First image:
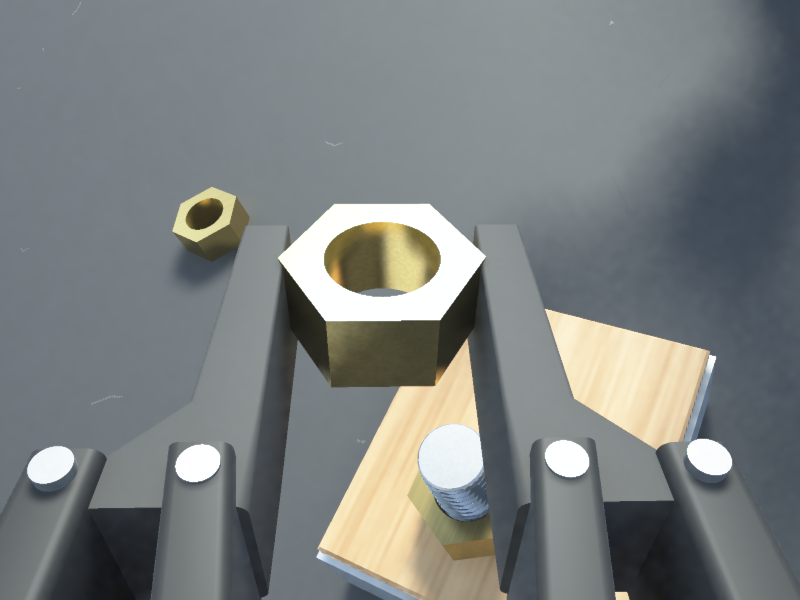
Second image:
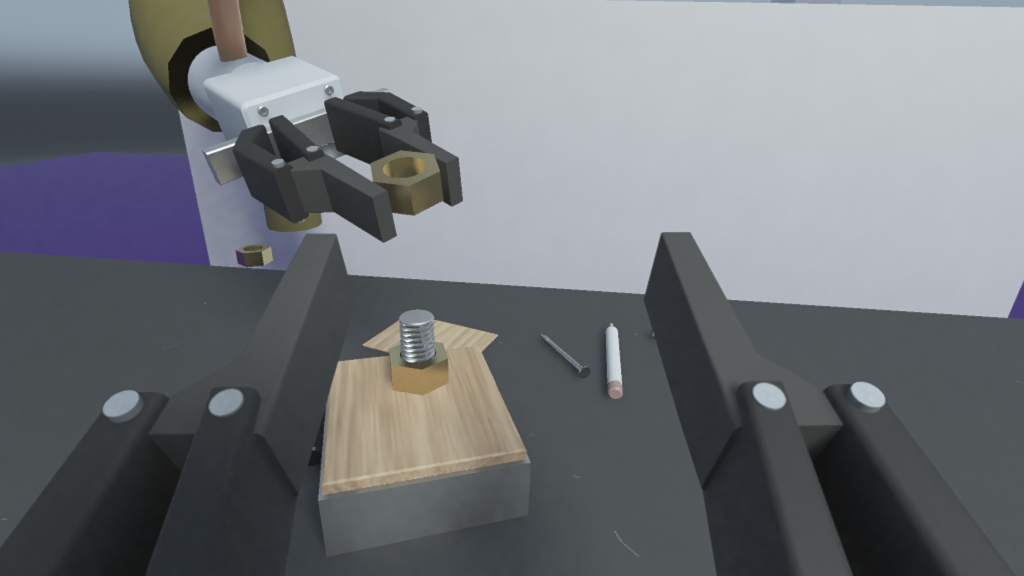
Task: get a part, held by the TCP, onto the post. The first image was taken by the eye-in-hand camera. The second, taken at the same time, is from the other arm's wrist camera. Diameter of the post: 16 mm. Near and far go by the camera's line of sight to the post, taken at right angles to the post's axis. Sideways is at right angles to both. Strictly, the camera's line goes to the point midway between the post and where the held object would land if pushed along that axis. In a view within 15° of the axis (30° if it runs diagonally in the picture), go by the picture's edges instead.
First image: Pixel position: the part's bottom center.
(382, 324)
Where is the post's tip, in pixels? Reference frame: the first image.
(451, 455)
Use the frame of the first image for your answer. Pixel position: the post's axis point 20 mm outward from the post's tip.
(430, 416)
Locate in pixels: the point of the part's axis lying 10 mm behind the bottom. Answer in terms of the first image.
(382, 276)
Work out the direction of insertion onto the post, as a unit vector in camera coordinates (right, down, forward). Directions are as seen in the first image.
[0.26, 0.55, 0.80]
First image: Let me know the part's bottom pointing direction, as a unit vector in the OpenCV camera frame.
[-0.01, 0.73, 0.68]
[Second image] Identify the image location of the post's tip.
(416, 316)
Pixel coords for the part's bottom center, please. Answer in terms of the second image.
(409, 197)
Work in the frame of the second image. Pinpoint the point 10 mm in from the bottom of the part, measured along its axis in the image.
(406, 175)
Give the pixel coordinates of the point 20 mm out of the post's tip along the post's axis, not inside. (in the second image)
(414, 275)
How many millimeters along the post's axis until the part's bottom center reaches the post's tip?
54.4 mm
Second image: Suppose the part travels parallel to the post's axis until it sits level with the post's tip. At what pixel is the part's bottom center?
(415, 316)
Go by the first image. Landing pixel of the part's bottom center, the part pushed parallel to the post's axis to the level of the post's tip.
(452, 456)
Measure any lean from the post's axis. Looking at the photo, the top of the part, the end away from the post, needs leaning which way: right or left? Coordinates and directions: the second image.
right
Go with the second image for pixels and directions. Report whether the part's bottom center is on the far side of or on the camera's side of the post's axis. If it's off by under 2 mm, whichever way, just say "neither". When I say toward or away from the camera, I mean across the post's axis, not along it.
neither
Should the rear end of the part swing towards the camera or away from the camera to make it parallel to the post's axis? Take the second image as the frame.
Away
